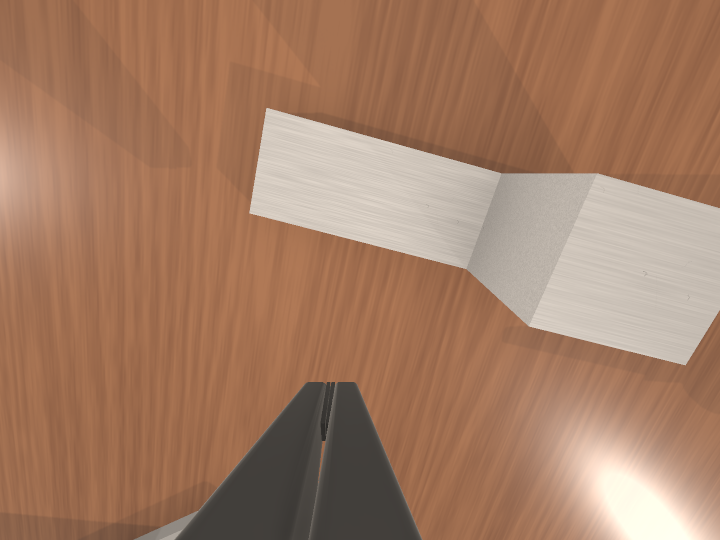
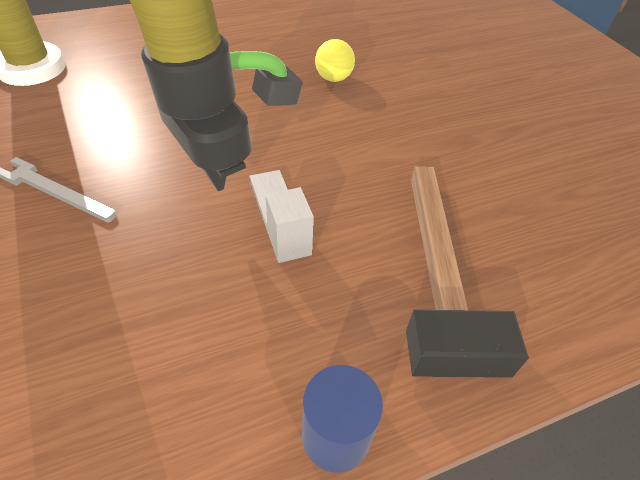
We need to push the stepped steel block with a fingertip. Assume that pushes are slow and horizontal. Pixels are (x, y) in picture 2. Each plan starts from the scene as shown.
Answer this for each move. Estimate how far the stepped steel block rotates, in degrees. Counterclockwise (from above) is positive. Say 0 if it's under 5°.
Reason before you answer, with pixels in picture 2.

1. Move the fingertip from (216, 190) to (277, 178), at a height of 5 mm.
Center of mass: (285, 218)
Looking along the push, its line passes 78 mm left of the center of mass.
Pushing on the left turns it clockwise.
Answer: -23

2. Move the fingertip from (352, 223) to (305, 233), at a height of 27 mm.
Center of mass: (285, 218)
Looking along the push, its line passes 29 mm left of the center of mass.
Pushing on the left turns it clockwise.
Answer: -17

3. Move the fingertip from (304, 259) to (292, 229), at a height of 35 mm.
Center of mass: (285, 218)
The line of the push goes through the center of mass.
That leaves almost no lever to turn it.
Answer: 0

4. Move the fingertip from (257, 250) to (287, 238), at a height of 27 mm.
Center of mass: (285, 218)
Looking along the push, its line passes 27 mm right of the center of mass.
Pushing on the right turns it counterclockwise.
Answer: 18

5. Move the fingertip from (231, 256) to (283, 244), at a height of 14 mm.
Center of mass: (285, 218)
Looking along the push, its line passes 26 mm right of the center of mass.
Pushing on the right turns it counterclockwise.
Answer: 21

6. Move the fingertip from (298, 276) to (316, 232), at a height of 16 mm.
Center of mass: (285, 218)
Looking along the push, its line passes 35 mm right of the center of mass.
Pushing on the right turns it counterclockwise.
Answer: 25

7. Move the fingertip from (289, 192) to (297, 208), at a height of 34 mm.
Center of mass: (285, 218)
Looking along the push, its line passes 13 mm left of the center of mass.
Pushing on the left turns it clockwise.
Answer: -11

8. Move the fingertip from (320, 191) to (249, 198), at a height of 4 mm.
Center of mass: (285, 218)
Looking along the push, its line passes 52 mm right of the center of mass.
Pushing on the right turns it counterclockwise.
Answer: 37
